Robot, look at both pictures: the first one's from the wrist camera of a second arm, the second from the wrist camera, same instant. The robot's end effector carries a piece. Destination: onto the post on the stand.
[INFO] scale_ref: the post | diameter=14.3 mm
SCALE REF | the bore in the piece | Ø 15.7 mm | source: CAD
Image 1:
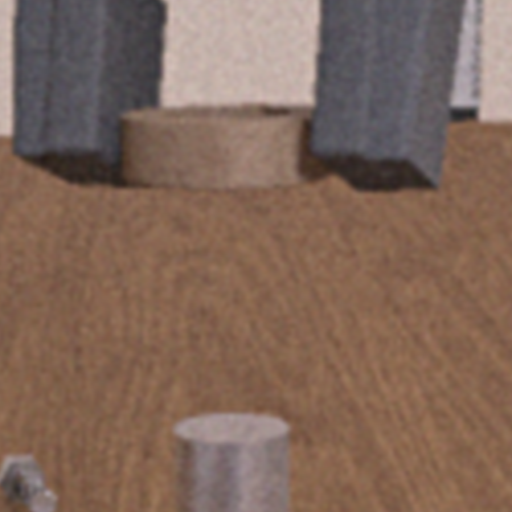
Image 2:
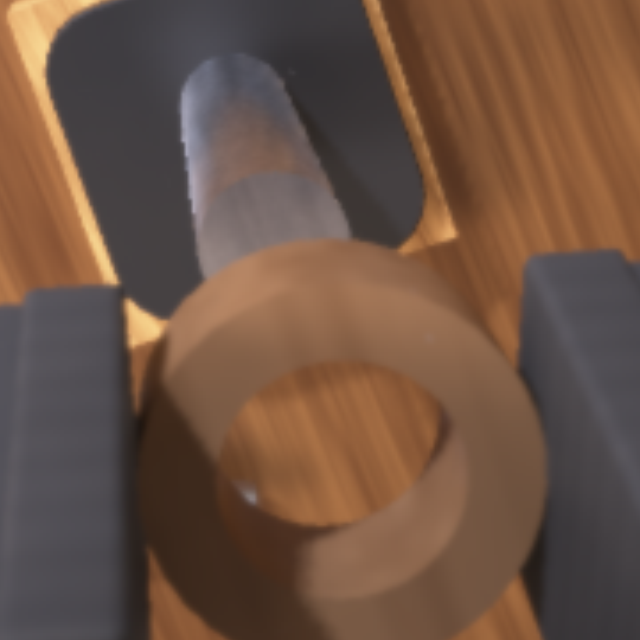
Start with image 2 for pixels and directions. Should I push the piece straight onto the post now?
Yes. It's lined up and straight, so guide it straight on.
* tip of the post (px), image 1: (231, 427)
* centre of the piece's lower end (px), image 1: (228, 176)
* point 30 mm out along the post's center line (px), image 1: (228, 188)
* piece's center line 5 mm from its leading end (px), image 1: (227, 134)
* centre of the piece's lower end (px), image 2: (323, 417)
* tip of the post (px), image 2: (274, 246)
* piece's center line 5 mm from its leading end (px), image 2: (335, 457)
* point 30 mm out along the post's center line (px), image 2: (321, 409)
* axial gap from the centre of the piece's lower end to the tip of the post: 31 mm
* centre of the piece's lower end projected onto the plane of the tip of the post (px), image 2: (274, 244)
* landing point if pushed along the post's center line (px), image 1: (230, 428)
